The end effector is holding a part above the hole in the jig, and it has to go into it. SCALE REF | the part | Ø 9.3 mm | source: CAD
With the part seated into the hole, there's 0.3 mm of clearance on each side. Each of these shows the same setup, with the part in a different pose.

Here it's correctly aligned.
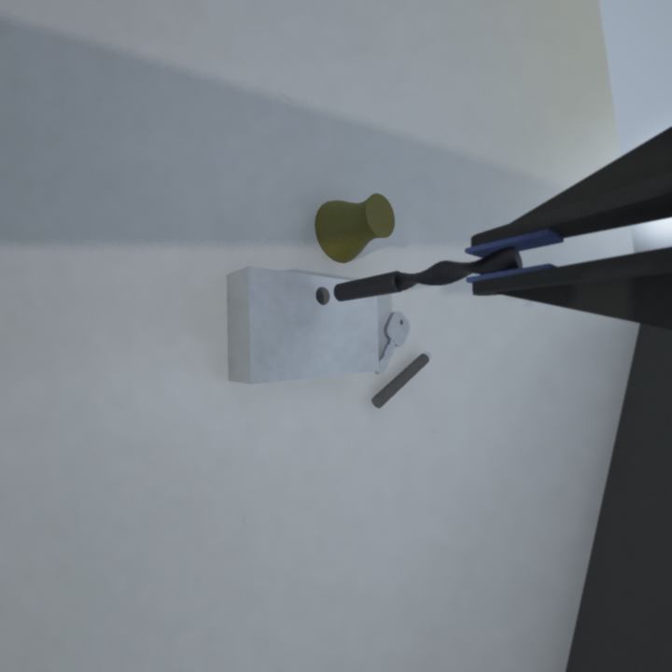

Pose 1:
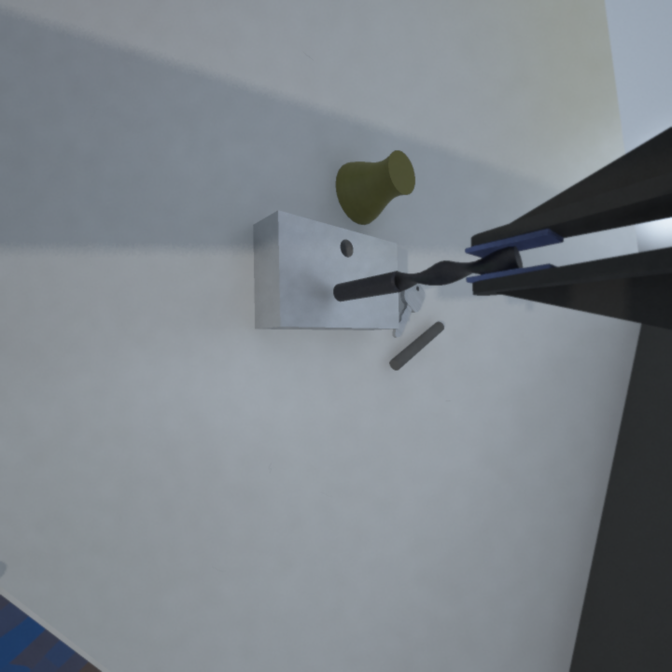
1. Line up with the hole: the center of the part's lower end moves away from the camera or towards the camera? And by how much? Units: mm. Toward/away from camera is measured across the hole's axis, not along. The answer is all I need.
Away, 19.3 mm
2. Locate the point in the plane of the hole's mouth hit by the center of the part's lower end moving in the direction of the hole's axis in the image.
[331, 294]
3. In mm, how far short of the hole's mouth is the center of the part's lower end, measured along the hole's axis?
5.5 mm

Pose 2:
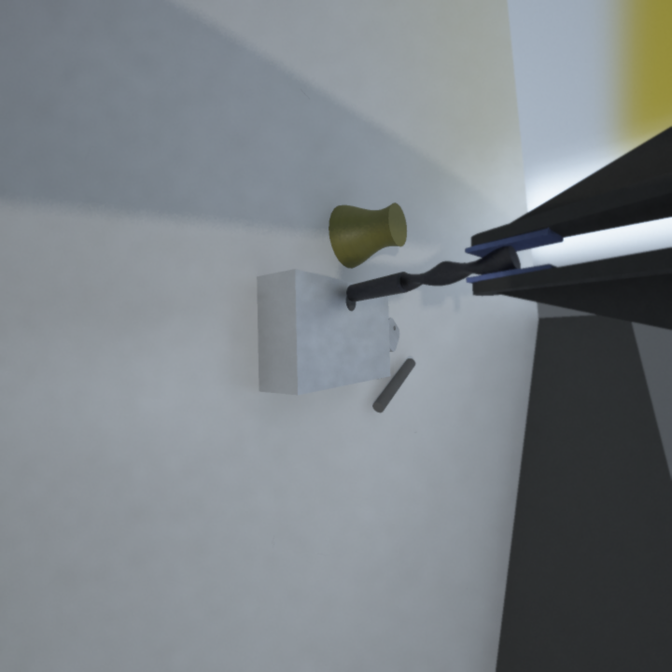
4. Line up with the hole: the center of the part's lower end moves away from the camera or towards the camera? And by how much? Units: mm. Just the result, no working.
0.0 mm
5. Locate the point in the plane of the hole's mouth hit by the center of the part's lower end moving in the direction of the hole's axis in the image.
[350, 293]
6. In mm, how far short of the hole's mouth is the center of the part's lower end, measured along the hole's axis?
1.4 mm

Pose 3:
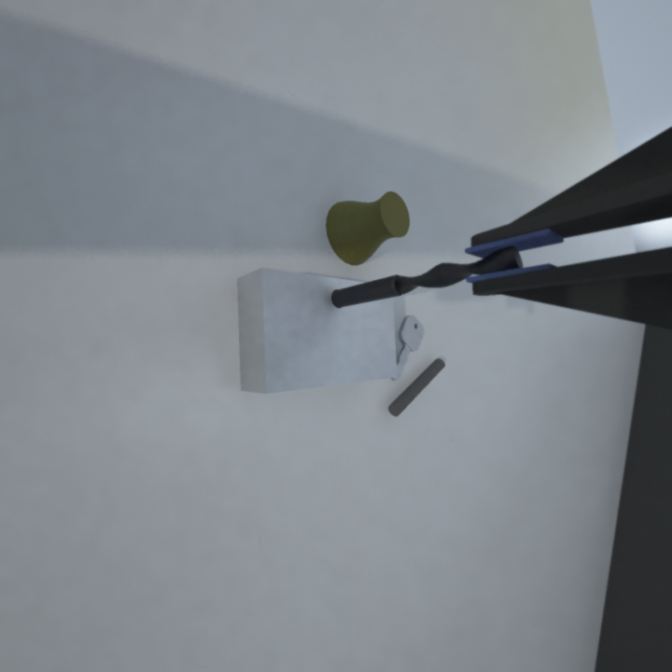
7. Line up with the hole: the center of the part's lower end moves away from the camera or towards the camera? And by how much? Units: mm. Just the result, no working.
Towards, 0.1 mm
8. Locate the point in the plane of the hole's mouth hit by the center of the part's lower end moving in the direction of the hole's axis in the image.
[338, 298]
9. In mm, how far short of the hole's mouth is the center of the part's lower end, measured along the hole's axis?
0.5 mm

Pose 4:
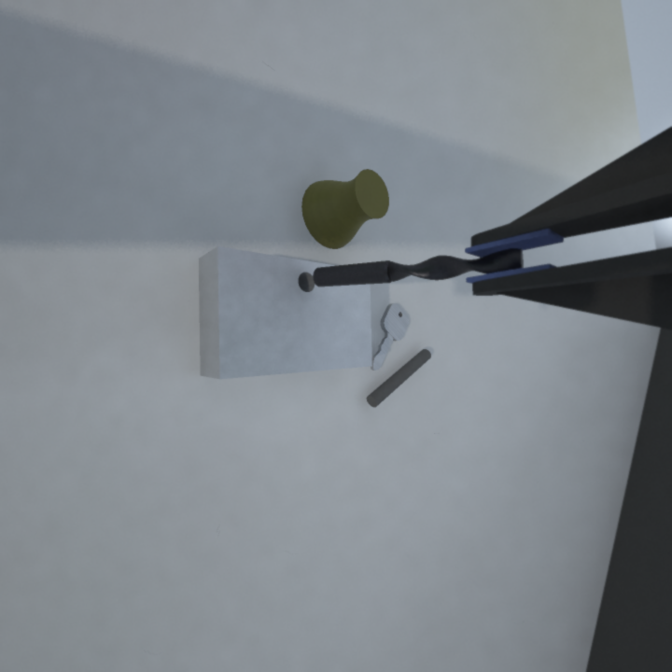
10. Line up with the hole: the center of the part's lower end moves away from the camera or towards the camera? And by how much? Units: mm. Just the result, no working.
Towards, 2.5 mm
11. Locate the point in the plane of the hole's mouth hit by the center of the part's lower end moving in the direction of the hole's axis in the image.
[310, 279]
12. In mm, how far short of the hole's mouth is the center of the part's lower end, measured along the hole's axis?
6.3 mm

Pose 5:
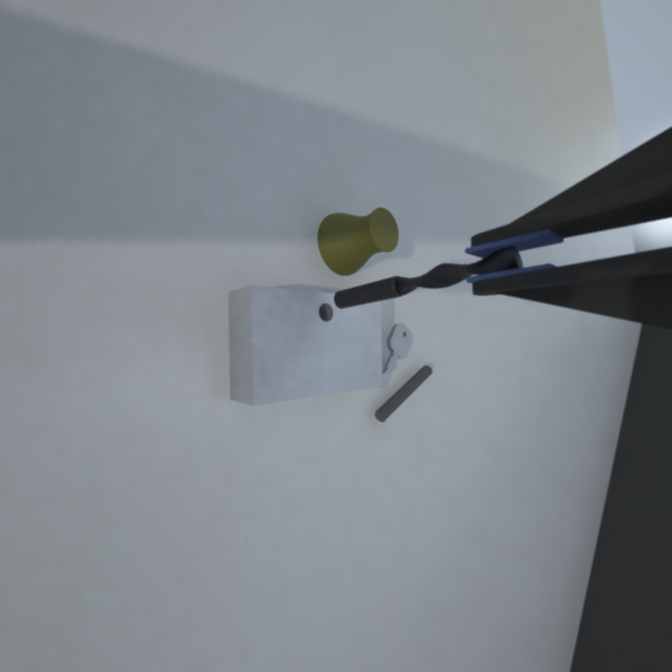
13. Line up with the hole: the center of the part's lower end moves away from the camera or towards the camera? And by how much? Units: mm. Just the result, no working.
Towards, 1.4 mm
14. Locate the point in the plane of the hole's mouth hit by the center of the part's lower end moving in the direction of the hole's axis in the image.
[326, 302]
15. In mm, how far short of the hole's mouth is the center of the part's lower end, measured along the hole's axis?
10.3 mm

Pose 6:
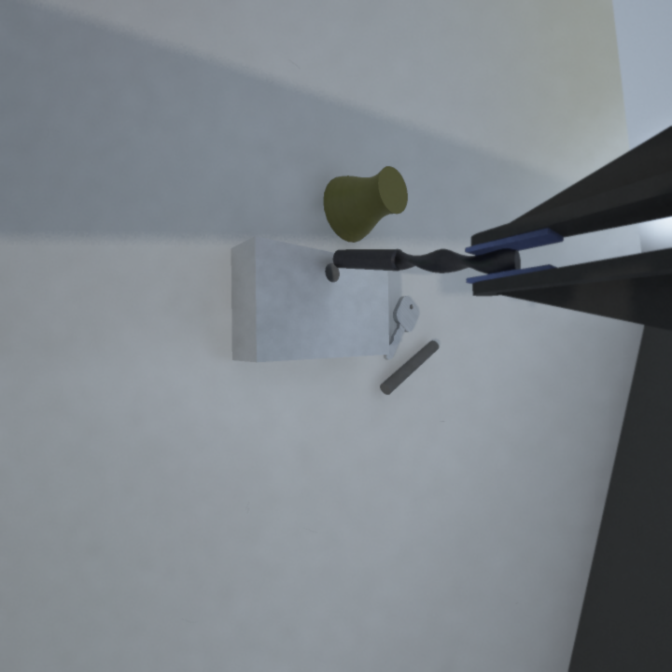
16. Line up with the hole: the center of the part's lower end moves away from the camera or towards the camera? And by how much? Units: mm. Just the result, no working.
Towards, 3.2 mm
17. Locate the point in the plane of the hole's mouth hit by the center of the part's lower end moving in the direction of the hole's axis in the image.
[333, 260]
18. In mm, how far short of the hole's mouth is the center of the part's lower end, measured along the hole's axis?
3.6 mm

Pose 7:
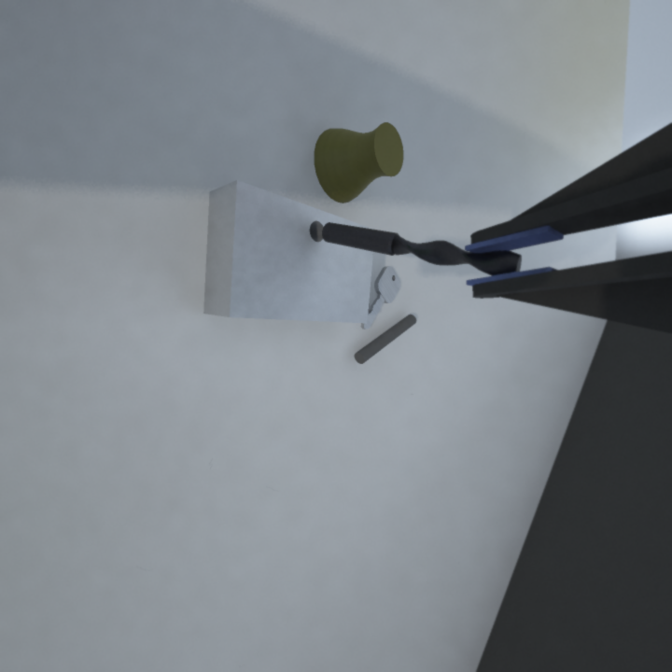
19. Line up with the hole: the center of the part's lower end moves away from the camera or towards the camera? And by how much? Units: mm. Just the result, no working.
Towards, 1.5 mm
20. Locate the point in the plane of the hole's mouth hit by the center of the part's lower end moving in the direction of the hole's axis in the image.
[319, 233]
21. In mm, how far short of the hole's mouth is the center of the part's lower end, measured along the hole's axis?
5.4 mm
